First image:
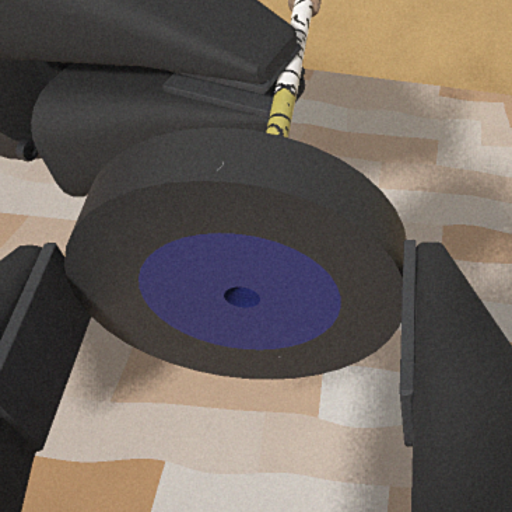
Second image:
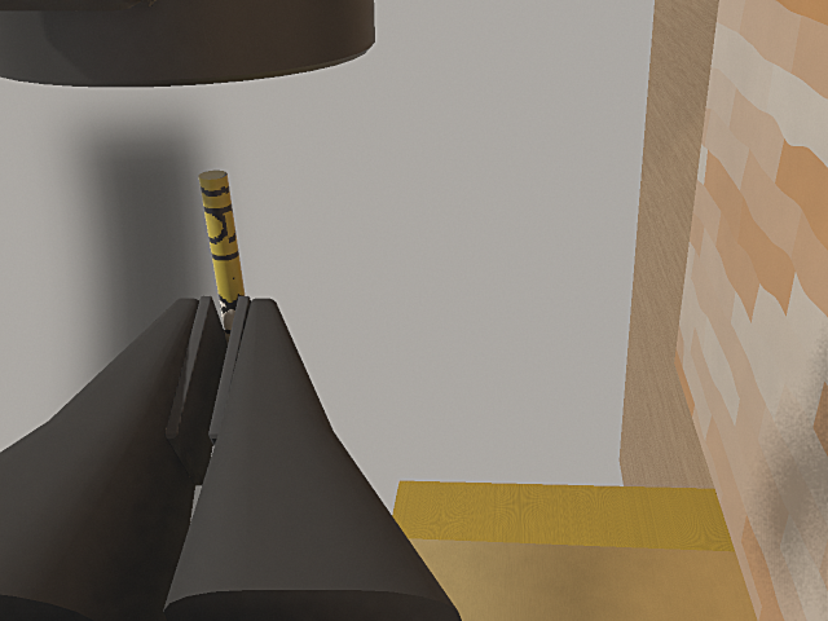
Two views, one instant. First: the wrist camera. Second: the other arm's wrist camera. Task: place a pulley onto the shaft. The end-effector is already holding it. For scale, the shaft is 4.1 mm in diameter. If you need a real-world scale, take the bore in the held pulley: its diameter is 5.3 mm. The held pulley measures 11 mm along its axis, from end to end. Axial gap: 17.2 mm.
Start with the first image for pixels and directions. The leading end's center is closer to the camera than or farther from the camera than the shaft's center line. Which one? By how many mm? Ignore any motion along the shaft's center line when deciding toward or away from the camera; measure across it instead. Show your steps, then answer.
The first image: leading end at (253, 242), shaft at (270, 169)
The second image: leading end at (188, 48), shaft at (212, 174)
Let g be the gap along the axis, d the offset away from the first image's camera, and s the offset to the right in the first image
s ≈ -0.3 mm
In the first image it looks 11.9 mm out along the axis: 0.71 g + 0.7 d = 11.9
In the second image it looks 16.4 mm out along the axis: 0.95 g - 0.18 d + 0.25 s = 16.4
Solving: g = 17.2 mm, d = -0.5 mm
=> 0.5 mm closer
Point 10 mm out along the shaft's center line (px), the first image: (261, 211)
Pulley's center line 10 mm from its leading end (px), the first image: (242, 293)
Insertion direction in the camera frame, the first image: [-0.02, -0.76, 0.65]
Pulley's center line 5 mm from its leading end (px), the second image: (181, 7)
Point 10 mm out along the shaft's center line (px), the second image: (201, 104)
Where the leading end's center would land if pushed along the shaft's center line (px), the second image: (208, 175)
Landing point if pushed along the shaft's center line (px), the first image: (269, 167)
